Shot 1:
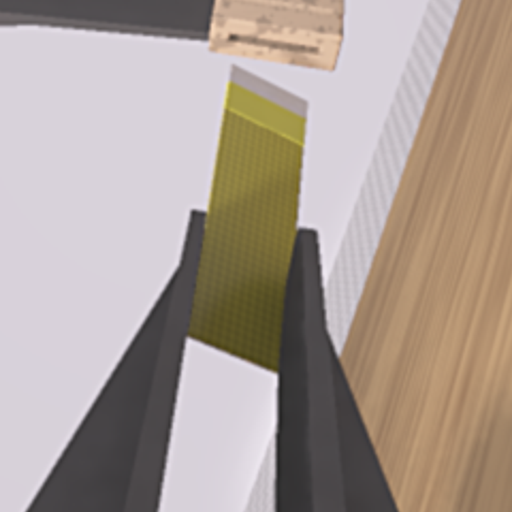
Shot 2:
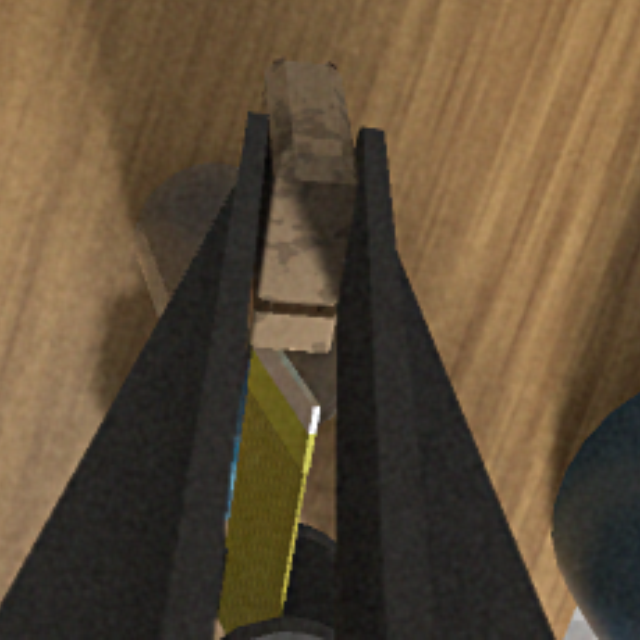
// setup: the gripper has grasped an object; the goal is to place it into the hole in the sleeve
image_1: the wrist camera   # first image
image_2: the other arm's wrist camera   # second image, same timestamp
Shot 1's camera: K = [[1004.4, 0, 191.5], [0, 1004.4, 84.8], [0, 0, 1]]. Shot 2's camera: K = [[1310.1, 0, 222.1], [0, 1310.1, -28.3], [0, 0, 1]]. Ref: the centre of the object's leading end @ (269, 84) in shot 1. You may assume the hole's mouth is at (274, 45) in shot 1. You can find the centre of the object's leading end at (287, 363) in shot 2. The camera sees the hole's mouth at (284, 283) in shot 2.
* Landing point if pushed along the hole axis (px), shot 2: (299, 286)
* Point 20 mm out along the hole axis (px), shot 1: (264, 128)

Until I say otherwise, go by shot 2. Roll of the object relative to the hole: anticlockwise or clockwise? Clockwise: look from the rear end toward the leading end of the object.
Clockwise
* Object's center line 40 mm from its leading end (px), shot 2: (249, 598)

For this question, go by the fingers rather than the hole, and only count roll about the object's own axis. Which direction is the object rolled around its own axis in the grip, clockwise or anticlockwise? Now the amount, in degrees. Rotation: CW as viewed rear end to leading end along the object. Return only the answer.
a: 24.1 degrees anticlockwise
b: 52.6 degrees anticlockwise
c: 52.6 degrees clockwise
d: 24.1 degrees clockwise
d

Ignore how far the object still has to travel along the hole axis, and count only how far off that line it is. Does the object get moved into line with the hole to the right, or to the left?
left

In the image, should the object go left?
Yes
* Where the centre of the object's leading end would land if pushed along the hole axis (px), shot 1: (274, 38)
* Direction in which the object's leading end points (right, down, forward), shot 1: [0.14, -0.71, 0.69]
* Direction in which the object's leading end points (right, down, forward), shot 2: [0.11, -0.90, -0.42]
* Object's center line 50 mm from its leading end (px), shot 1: (237, 347)
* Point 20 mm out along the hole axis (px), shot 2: (263, 415)
